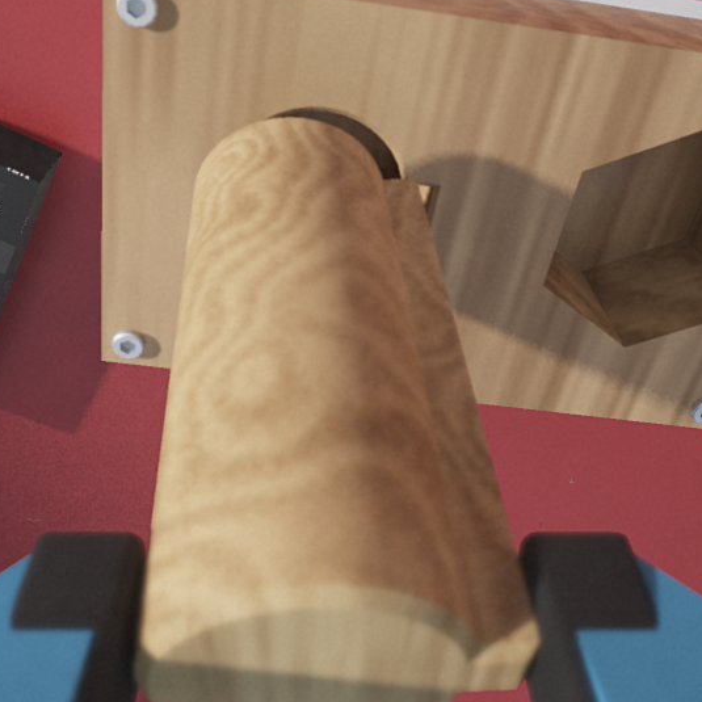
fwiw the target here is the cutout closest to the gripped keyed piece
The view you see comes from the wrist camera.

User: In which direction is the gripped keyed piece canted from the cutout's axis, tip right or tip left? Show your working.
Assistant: Tip at (289, 198)
50 mm back along its center line: (299, 457)
If it were straight, that would be at (275, 406)
The difference has a component of 25.5 px right
At about 9.36 px/mm, that's 25.5 / 9.36 = 2.7 mm
Its tail end leans asin(2.7 / 50) = 3° that way, so its tip points left
Final answer: Left

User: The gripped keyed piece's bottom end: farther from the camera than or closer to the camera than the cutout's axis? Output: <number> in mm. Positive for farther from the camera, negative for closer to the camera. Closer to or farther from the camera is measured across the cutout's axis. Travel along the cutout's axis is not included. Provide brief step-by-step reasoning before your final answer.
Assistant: Tip at (289, 198), cutout at (314, 198)
Gap along the axis ≈ 12.8 mm
Pushed straight in, it lands at (291, 166)
Its miss has a component of 31.3 px closer to the camera
Scale that way ≈ 5.24 px/mm
Offset = 31.3 / 5.24 = 6.0 mm
Final answer: -6.0

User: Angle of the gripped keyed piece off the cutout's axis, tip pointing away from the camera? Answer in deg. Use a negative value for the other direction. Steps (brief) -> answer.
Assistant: If it were straight, the gripped keyed piece would be seen about 26° from end-on
It's seen about 35° from end-on
Its tail end leans 35 - 26 = 9° farther from the camera, so its tip points closer to the camera
Final answer: -9

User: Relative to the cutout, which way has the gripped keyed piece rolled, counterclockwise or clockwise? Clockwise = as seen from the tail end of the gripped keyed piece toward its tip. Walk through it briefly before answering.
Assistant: Across its tip, its midline runs from (187, 200) to (391, 195)
Matched to the cutout, that would run from (186, 188) to (389, 207)
So it's rolled about 8° counterclockwise
Final answer: Counterclockwise

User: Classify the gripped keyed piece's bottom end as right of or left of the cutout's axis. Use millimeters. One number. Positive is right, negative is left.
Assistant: -4.1

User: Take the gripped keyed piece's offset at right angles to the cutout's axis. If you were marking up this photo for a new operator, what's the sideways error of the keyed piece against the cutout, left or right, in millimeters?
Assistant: Left, 4.1 mm
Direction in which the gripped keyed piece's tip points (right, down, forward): [-0.05, -0.64, 0.77]
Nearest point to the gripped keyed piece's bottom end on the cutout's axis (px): (314, 232)
